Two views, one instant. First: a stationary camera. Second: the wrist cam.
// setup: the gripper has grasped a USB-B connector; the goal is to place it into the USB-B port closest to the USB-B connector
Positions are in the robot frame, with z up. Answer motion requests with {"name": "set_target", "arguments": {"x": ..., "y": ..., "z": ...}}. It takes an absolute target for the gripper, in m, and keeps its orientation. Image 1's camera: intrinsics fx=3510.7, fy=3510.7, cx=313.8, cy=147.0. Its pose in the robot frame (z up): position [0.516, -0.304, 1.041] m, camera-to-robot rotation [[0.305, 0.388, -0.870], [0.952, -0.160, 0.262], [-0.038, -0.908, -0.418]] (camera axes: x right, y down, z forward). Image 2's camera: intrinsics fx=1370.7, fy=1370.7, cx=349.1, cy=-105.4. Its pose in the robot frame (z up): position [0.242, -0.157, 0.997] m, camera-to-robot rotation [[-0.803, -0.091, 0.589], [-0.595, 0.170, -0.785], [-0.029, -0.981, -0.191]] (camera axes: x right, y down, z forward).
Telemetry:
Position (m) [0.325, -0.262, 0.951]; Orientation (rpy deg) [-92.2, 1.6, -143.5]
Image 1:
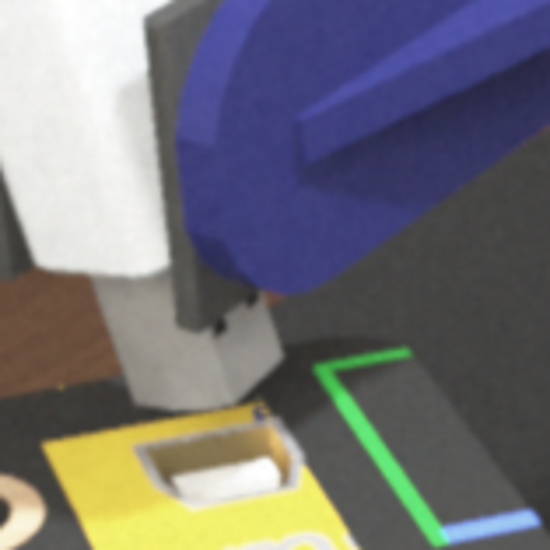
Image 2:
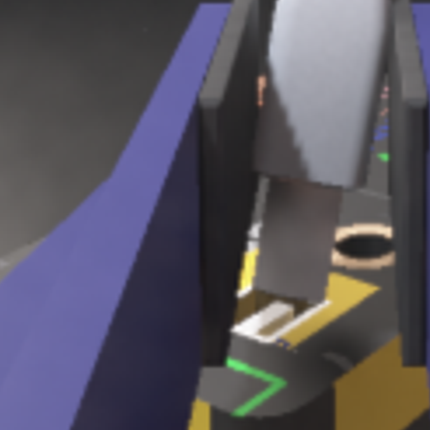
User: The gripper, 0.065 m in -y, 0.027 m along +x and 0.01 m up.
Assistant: {"name": "set_target", "arguments": {"x": 0.352, "y": -0.327, "z": 0.961}}
